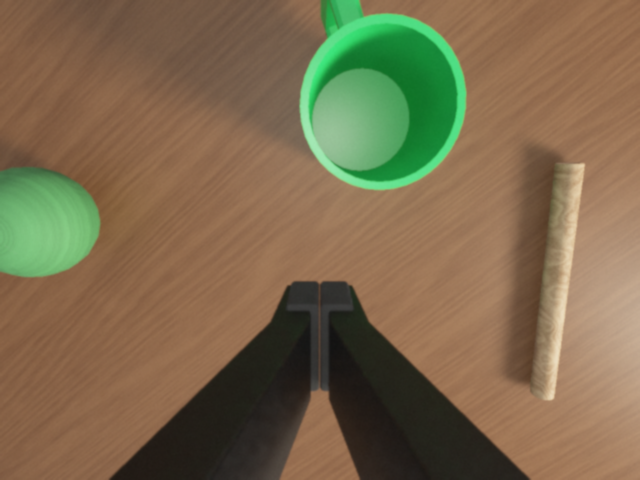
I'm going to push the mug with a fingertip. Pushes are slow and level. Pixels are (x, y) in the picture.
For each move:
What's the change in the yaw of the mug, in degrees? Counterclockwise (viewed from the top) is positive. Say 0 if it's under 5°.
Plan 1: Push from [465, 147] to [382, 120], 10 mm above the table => 0
